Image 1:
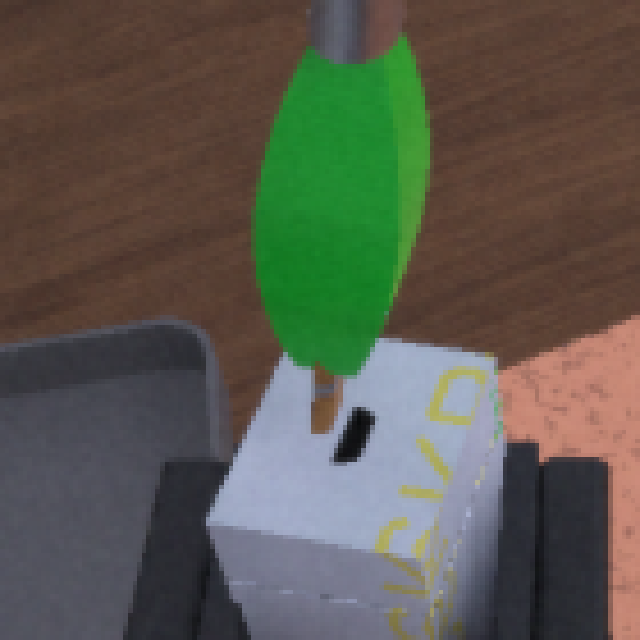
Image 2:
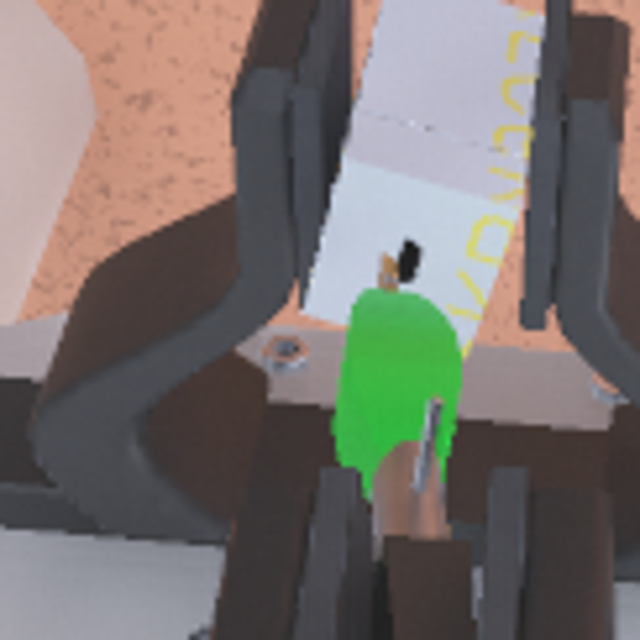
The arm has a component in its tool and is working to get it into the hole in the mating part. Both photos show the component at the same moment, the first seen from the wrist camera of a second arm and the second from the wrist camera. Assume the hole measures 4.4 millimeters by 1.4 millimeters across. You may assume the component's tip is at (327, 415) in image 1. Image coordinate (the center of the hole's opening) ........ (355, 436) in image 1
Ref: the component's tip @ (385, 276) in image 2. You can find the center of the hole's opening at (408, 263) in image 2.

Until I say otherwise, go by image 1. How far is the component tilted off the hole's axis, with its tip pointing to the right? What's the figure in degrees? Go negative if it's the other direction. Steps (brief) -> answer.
Tip at (327, 415)
20 mm back along its center line: (349, 119)
If it were straight, that would be at (267, 153)
The difference has a component of 88.4 px to the right
At about 19.71 px/mm, that's 88.4 / 19.71 = 4.5 mm
Its rear end leans asin(4.5 / 20) = 13° that way, so its tip points to the left
=> -13
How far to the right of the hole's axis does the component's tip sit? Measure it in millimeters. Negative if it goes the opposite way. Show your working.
Tip at (327, 415), hole at (355, 436)
Gap along the axis ≈ 1.8 mm
Pushed straight in, it lands at (331, 435)
Its miss has a component of 22.7 px to the left
Scale that way ≈ 16.72 px/mm
Offset = 22.7 / 16.72 = 1.4 mm
=> -1.4
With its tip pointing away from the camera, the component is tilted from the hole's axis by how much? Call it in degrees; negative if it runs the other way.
-7
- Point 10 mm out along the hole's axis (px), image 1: (330, 319)
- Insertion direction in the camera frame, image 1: [0.03, 0.60, 0.80]
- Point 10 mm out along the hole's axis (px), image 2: (389, 356)
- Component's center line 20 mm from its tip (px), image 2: (401, 438)
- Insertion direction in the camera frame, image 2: [0.05, -0.76, 0.65]
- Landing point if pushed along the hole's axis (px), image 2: (389, 259)
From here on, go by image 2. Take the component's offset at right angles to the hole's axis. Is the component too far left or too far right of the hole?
left
